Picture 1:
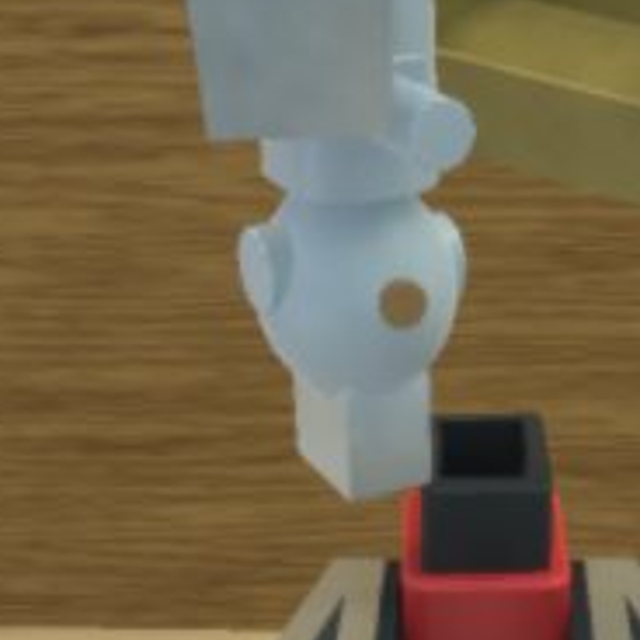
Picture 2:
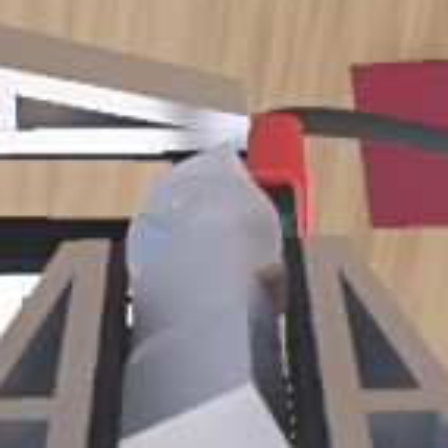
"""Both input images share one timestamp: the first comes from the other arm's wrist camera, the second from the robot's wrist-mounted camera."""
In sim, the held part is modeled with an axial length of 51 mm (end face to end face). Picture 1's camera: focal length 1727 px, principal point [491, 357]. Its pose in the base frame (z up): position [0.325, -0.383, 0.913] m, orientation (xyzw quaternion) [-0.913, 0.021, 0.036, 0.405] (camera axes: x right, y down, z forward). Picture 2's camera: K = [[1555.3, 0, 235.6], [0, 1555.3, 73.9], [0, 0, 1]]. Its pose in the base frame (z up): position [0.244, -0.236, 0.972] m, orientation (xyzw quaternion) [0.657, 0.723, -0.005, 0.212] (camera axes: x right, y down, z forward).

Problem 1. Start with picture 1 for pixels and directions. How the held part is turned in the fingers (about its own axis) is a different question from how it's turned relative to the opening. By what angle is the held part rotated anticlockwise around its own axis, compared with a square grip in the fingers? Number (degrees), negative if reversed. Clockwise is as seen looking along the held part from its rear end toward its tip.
26

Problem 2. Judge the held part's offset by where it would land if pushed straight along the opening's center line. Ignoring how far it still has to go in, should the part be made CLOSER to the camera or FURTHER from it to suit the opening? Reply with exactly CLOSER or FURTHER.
FURTHER

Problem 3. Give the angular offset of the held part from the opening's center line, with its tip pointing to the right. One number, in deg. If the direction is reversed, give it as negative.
1

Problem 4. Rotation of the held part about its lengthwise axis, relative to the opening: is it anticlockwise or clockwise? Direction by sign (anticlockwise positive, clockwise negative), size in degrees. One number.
26

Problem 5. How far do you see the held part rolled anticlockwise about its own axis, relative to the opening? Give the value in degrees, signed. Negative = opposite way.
26
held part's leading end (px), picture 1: [363, 468]
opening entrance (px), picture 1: [483, 448]
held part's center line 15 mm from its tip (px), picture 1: [355, 288]
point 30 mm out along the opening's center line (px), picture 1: [484, 84]
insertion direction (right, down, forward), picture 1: [0.00, 0.91, 0.41]
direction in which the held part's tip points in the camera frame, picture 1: [0.01, 0.92, 0.38]
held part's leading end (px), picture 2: [203, 181]
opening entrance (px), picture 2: [238, 254]
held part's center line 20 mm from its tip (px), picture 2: [204, 266]
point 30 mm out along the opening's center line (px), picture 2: [237, 403]
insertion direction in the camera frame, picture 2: [0.00, -0.38, 0.93]
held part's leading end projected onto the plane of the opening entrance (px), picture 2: [203, 180]
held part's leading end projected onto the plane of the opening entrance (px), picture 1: [363, 472]

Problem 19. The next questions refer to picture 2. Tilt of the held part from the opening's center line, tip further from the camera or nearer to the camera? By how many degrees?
1° further
